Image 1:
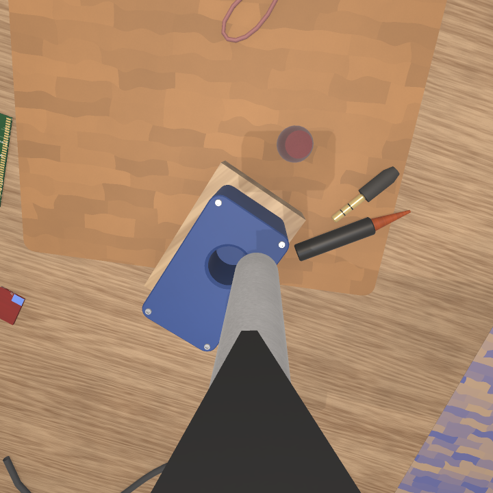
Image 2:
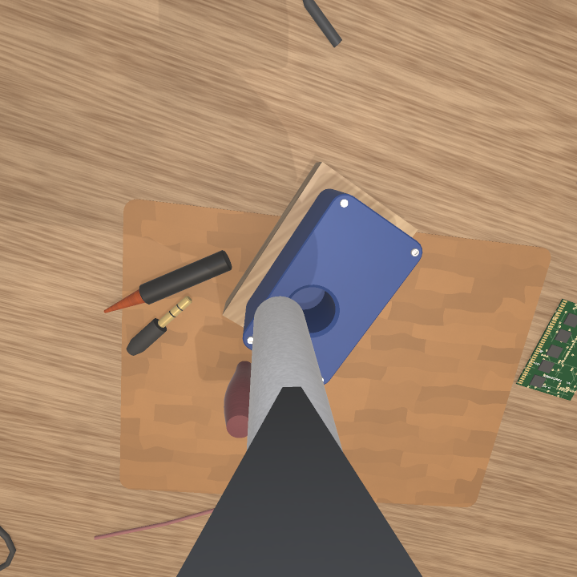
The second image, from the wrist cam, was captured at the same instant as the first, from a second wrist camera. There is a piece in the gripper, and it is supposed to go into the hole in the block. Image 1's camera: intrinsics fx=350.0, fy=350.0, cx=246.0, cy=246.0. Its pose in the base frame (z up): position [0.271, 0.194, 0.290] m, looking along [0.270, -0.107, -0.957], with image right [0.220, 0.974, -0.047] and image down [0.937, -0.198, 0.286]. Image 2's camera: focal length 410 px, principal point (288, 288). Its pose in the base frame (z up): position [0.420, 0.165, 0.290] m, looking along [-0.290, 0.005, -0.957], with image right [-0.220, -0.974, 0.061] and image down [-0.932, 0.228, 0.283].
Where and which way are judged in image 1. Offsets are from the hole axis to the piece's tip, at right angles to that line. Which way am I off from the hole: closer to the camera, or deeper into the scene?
Closer to the camera.

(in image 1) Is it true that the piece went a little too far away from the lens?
No

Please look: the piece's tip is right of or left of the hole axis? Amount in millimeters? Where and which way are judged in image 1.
Right, 17.8 mm

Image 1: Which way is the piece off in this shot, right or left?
It's off to the right.
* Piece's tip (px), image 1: (256, 273)
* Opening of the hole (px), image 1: (228, 267)
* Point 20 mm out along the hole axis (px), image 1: (225, 279)
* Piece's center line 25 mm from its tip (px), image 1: (255, 290)
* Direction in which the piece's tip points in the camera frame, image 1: [0.05, -0.29, 0.96]
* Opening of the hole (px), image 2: (311, 311)
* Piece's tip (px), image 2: (279, 320)
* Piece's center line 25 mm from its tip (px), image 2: (281, 339)
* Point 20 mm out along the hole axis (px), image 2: (316, 325)
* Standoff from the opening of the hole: 11.0 mm
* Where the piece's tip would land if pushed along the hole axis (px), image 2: (278, 313)
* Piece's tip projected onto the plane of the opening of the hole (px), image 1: (256, 267)
